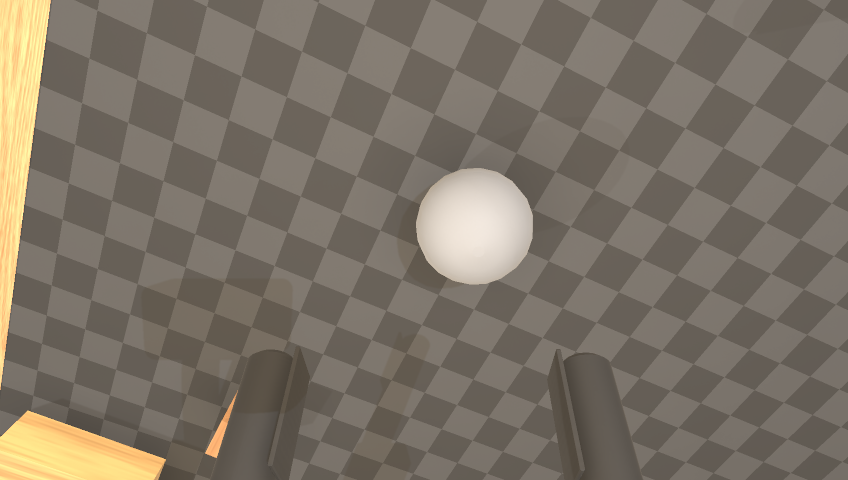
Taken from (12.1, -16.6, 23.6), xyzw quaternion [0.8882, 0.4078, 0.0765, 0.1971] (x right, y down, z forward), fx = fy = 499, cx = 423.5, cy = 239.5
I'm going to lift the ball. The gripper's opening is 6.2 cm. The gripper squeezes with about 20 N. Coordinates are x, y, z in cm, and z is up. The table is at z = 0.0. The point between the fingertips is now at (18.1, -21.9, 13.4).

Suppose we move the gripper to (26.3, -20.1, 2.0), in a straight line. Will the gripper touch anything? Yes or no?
No

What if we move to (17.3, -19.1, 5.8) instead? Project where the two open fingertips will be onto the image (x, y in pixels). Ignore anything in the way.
(391, 179) and (558, 180)

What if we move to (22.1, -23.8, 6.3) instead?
(386, 337) and (535, 338)

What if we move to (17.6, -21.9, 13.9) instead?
(288, 363) and (545, 365)

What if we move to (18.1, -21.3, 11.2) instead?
(339, 302) and (553, 303)

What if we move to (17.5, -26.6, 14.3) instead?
(156, 463) and (393, 467)

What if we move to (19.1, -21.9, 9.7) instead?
(355, 308) and (545, 309)

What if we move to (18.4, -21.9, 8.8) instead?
(345, 281) and (528, 282)

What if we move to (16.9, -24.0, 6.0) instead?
(292, 249) and (450, 250)
